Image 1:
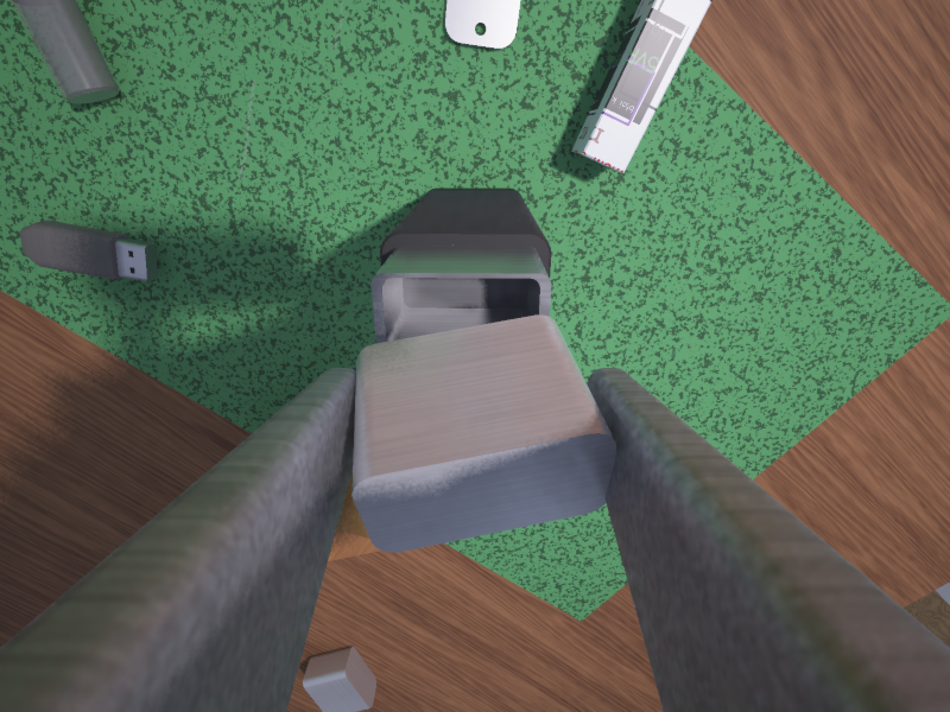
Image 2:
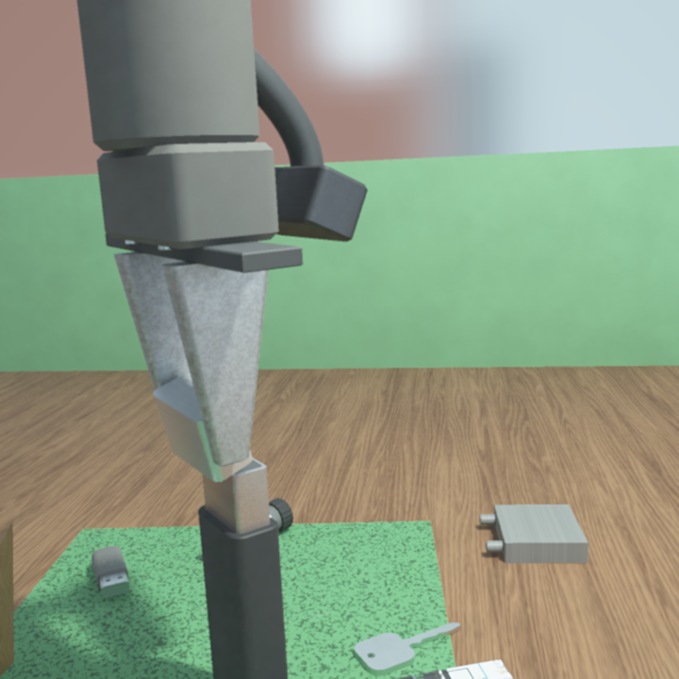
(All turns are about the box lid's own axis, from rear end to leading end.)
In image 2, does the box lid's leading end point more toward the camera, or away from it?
away
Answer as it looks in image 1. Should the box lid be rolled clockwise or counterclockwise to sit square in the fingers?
clockwise
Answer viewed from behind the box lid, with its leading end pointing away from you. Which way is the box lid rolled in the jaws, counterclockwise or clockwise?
counterclockwise
